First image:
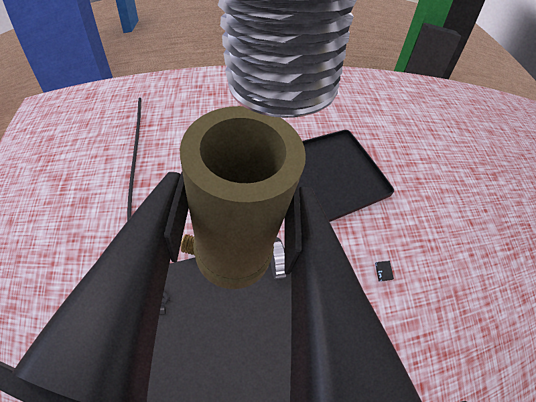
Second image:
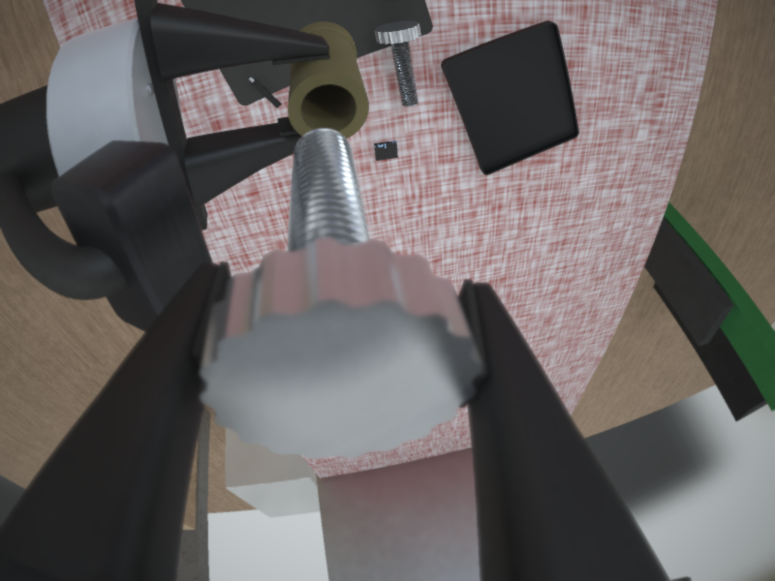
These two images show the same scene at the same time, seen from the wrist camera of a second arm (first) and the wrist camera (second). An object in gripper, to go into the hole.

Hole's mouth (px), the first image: (243, 147)
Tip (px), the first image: (283, 83)
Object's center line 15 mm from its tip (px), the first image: (286, 5)
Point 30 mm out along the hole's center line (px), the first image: (257, 33)
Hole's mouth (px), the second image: (328, 109)
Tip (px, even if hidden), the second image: (322, 153)
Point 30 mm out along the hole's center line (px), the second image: (333, 150)
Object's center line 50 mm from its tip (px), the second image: (328, 240)
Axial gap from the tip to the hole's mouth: 22.2 mm
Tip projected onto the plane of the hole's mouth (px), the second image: (320, 123)
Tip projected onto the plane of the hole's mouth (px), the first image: (266, 160)
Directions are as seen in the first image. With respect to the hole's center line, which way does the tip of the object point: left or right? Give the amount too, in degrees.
Right, 7°
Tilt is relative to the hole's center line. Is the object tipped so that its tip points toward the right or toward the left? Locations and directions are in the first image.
Its tip points toward the right.
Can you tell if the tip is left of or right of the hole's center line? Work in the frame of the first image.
Right
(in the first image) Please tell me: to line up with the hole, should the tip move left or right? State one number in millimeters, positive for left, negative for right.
5.9
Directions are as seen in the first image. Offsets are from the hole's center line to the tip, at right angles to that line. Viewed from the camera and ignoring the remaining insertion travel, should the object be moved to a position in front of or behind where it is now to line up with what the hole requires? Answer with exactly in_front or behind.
behind
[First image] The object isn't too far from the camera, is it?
No, it isn't.
